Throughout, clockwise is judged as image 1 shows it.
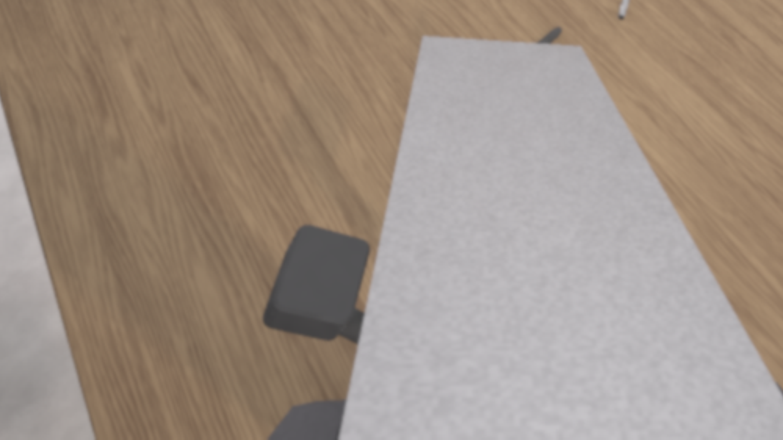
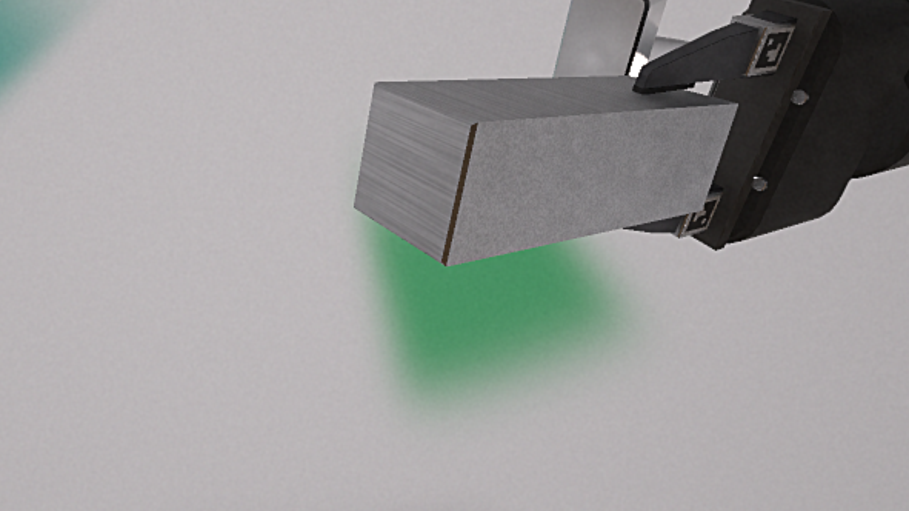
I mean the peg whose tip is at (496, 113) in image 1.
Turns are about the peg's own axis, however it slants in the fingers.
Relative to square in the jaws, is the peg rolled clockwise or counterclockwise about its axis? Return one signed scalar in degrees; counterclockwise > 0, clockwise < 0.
-6
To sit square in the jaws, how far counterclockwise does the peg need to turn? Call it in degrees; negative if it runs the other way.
6
